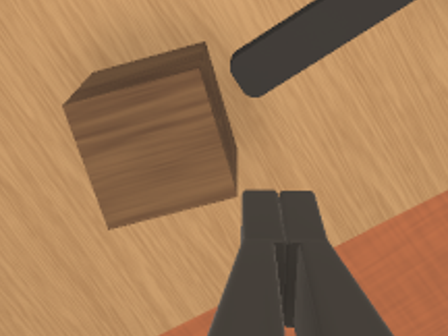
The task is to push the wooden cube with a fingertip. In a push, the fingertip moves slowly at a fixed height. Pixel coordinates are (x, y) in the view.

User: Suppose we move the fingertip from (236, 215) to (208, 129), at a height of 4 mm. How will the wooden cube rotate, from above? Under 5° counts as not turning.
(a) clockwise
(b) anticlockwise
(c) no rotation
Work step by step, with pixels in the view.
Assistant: In the view, it goes mostly up.
The center of mass is at (159, 130). Projected to the push's height, it's at (165, 113).
The push's line passes right of the center of mass.
Pushing up, right of the center of mass, turns it counterclockwise.
Answer: b
